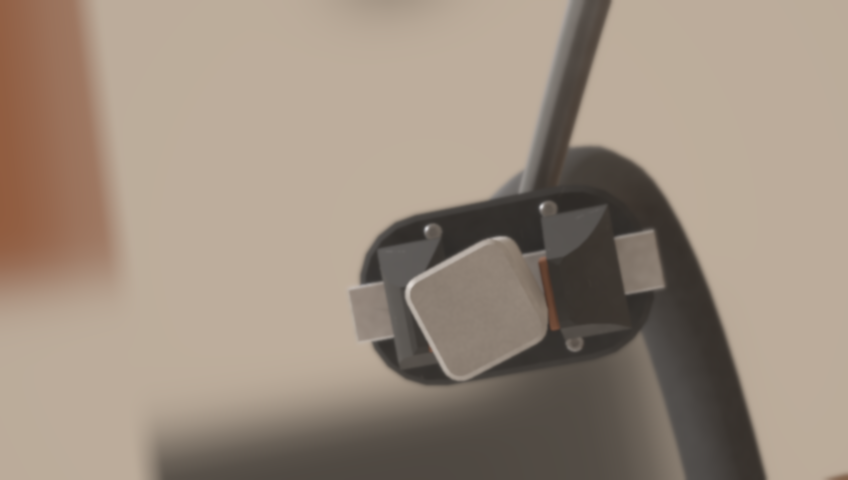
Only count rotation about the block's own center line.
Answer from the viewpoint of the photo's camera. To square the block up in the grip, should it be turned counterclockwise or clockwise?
Clockwise
